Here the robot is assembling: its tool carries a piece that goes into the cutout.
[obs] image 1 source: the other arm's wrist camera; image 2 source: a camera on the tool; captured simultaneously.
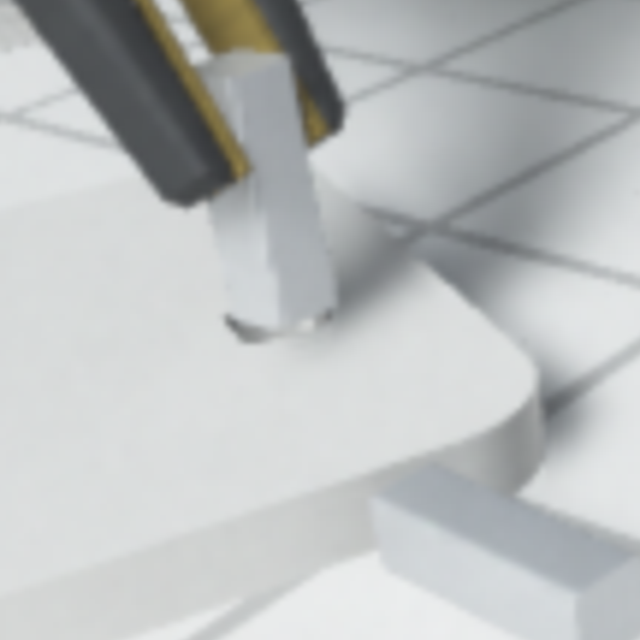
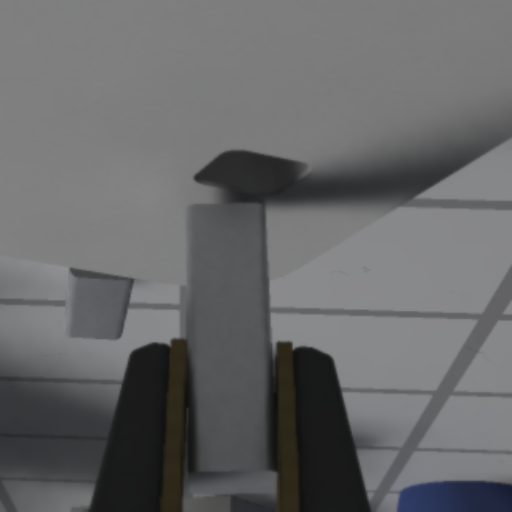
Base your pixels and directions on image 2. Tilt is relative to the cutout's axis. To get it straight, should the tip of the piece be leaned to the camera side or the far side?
Lean it 3° to the camera side.

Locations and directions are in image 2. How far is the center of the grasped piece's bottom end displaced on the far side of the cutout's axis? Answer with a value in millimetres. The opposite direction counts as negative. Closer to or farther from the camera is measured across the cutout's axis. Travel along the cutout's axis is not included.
+5.1

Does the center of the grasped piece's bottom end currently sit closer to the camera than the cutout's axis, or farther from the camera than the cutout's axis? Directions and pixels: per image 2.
farther

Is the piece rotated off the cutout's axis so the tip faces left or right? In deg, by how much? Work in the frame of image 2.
left, 2 deg

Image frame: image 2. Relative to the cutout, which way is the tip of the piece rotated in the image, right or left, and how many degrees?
Left, 2 degrees

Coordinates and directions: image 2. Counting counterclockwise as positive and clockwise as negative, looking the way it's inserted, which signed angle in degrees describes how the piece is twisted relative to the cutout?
25°

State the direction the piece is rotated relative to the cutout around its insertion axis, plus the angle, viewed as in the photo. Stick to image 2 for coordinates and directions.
counterclockwise, 25°
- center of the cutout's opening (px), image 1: (276, 316)
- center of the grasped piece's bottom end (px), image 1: (285, 310)
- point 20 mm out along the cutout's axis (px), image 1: (240, 143)
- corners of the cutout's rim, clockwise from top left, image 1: (220, 313), (304, 289), (334, 319), (247, 345)
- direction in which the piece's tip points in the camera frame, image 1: [0.08, 0.90, 0.43]
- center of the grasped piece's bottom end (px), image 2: (224, 220)
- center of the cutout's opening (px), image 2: (252, 173)
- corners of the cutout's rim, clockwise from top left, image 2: (191, 180), (230, 148), (315, 166), (272, 197)
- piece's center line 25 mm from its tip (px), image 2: (232, 465)
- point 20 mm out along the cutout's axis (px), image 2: (251, 369)
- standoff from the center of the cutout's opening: 3.2 mm
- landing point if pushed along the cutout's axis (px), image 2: (225, 191)
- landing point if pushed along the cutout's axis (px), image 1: (291, 337)
